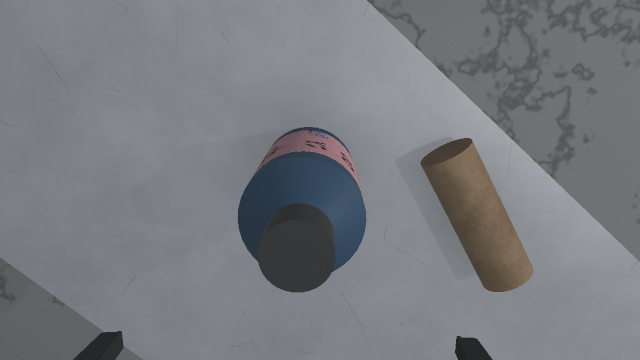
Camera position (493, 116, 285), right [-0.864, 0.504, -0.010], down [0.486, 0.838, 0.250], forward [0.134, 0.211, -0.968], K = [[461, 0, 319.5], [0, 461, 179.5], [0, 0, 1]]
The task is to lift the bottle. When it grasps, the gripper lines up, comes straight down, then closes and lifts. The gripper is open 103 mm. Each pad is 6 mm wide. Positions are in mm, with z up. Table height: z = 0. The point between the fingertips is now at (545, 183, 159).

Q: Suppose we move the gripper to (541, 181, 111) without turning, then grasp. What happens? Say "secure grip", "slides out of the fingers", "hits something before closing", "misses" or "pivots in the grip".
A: slides out of the fingers
